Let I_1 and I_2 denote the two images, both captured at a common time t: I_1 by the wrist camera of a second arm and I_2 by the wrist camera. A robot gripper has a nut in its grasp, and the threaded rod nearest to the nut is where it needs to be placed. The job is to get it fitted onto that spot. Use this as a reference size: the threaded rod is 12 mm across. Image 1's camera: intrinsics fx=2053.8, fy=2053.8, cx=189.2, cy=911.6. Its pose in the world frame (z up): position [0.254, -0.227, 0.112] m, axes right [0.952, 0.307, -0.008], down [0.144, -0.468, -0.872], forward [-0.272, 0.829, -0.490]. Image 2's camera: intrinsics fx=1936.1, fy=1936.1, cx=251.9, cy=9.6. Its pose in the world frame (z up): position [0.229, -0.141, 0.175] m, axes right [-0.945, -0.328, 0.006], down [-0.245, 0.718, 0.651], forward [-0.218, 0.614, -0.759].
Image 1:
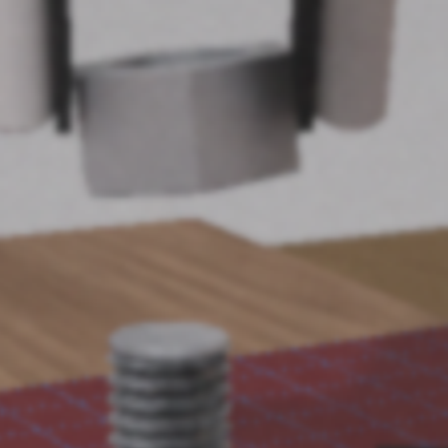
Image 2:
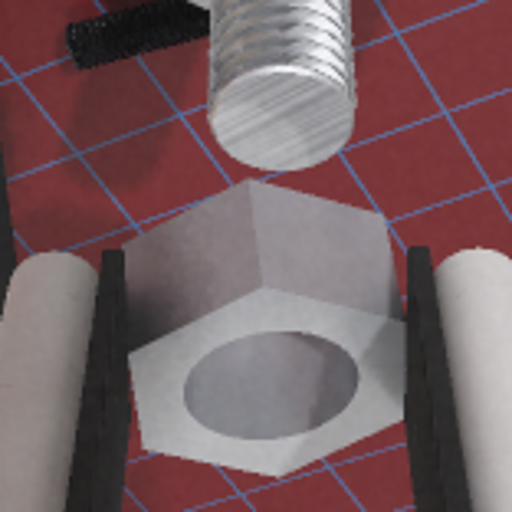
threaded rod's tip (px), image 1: (168, 335)
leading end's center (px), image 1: (190, 176)
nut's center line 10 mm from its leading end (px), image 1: (178, 60)
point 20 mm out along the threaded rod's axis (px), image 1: (166, 110)
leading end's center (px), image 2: (256, 276)
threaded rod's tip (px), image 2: (282, 122)
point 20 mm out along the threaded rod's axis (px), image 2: (287, 317)
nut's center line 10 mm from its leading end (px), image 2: (271, 384)
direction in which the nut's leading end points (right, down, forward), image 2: [-0.10, -0.67, 0.74]
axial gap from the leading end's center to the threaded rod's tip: 13.9 mm
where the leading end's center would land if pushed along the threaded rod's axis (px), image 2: (255, 145)
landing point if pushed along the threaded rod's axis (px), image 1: (191, 329)
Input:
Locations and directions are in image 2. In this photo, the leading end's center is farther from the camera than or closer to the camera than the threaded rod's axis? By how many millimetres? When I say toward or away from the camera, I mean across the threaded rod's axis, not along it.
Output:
farther, 2.4 mm
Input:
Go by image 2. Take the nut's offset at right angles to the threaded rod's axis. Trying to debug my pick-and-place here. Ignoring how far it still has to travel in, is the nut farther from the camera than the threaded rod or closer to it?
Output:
Farther
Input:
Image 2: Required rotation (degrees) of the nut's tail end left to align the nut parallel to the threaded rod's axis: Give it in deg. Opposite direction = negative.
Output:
5
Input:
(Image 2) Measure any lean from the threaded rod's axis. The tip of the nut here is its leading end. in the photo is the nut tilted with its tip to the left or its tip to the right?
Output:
left
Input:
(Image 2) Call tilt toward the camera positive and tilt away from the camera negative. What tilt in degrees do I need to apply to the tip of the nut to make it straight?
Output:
-2°
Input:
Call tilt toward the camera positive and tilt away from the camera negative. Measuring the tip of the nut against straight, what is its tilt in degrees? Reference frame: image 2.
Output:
+2°
